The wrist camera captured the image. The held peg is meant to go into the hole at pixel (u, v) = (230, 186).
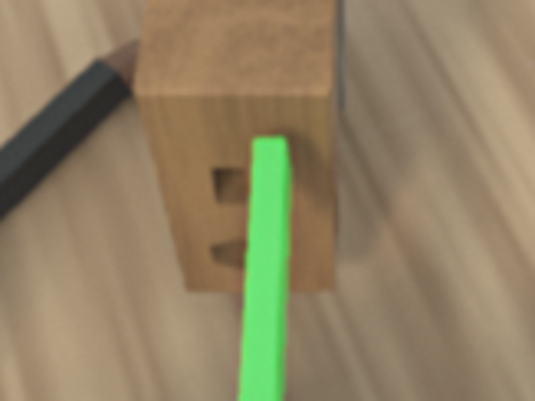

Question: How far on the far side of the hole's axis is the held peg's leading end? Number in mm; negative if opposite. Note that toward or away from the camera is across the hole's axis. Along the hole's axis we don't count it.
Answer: -12.7

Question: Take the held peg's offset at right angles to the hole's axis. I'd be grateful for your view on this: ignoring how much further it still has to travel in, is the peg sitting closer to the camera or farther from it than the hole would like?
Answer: closer

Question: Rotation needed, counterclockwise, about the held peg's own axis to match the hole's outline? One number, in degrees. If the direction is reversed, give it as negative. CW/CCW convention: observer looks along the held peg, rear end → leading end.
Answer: -2

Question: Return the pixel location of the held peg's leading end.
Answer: (273, 153)

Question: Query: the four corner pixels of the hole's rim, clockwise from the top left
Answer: (209, 167), (244, 167), (249, 204), (216, 204)

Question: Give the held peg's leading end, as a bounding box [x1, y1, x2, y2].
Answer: [258, 136, 287, 169]

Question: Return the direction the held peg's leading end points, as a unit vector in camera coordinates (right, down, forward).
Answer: [-0.01, -0.82, 0.57]

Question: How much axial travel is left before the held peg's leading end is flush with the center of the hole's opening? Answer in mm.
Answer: 2.6 mm

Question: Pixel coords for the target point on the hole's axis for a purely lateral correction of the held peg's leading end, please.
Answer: (229, 204)

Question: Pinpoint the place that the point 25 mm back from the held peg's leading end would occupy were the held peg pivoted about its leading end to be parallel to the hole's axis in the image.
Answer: (263, 351)

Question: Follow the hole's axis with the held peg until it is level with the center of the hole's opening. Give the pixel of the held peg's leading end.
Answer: (274, 135)

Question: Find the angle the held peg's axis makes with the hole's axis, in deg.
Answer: 2°
